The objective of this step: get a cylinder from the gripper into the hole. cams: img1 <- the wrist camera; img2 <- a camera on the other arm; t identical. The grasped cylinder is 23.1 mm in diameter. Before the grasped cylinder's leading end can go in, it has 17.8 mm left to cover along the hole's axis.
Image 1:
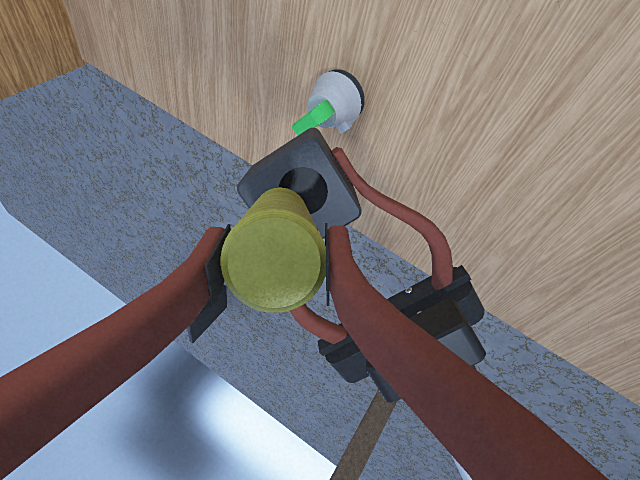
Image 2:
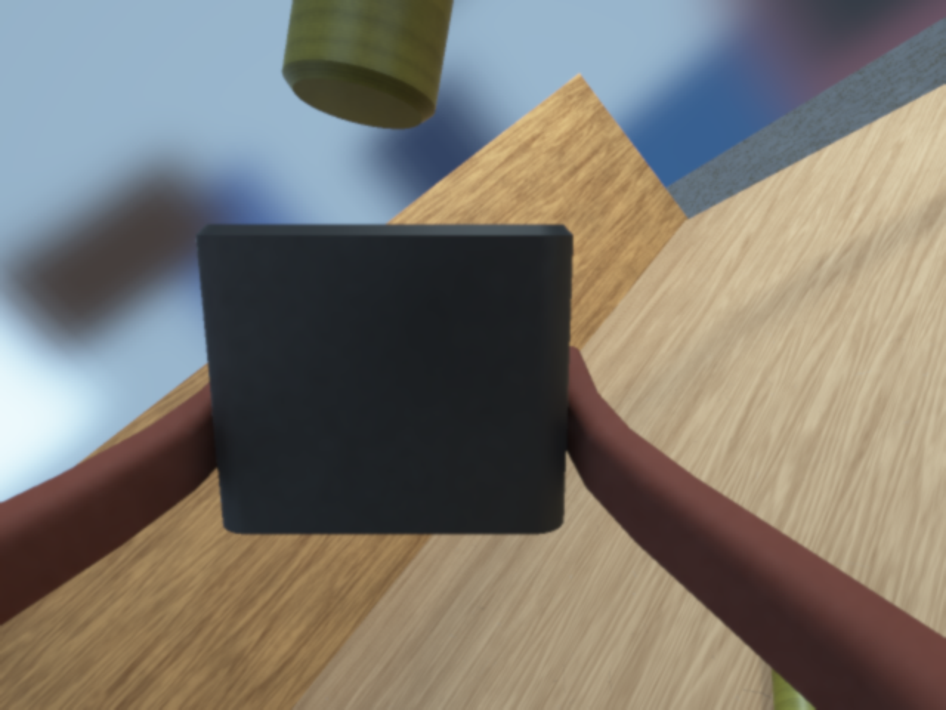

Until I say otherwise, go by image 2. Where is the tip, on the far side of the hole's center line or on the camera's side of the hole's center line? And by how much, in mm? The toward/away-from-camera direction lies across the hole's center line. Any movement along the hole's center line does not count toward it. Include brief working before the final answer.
Image 2: tip at [358, 106], hole at [429, 226]
Image 1: tip at [280, 214], hole at [303, 191]
Let g be the gap along the axis, d the offset away from image 2's camera, and s the offset to the right in image 2
s ≈ -10.4 mm
In image 2 it looks 17.8 mm out along the axis: 1.0 g - 0.01 d = 17.8
In image 1 it looks -8.4 mm across the axis (right is positive): -0.74 d + 0.67 s = -8.4
Solving: g = 17.8 mm, d = 1.9 mm
=> 1.9 mm to the far side

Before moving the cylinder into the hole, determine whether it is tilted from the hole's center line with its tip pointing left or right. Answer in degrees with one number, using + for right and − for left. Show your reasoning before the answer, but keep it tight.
Tip at [358, 106]
10 mm back along its center line: [369, 39]
If it were straight, that would be at [356, 34]
The difference has a component of 12.8 px right
At about 6.78 px/mm, that's 12.8 / 6.78 = 1.9 mm
Its tail end leans asin(1.9 / 10) = 11° that way, so its tip points left
=> -11

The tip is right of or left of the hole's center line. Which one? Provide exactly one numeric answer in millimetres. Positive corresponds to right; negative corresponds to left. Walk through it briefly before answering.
Tip at [358, 106], hole at [429, 226]
Gap along the axis ≈ 17.8 mm
Pushed straight in, it lands at [363, 226]
Its miss has a component of 66.6 px left
Scale that way ≈ 6.39 px/mm
Offset = 66.6 / 6.39 = 10.4 mm
=> -10.4

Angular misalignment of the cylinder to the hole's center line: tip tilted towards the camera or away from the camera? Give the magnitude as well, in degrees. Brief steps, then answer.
Tip at [358, 106]
10 mm back along its center line: [369, 39]
If it were straight, that would be at [356, 34]
The difference has a component of 2.3 px away from the camera
At about 2.2 px/mm, that's 2.3 / 2.2 = 1.0 mm
Its tail end leans asin(1.0 / 10) = 6° that way, so its tip points towards the camera
=> 6° towards
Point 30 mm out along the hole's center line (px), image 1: [300, 211]
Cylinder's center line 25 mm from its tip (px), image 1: [279, 221]
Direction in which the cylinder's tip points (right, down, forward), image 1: [-0.08, -0.18, 0.98]
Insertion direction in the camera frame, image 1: [0.00, -0.38, 0.93]
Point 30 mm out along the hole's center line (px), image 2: [426, 17]
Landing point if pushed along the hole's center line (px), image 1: [283, 202]
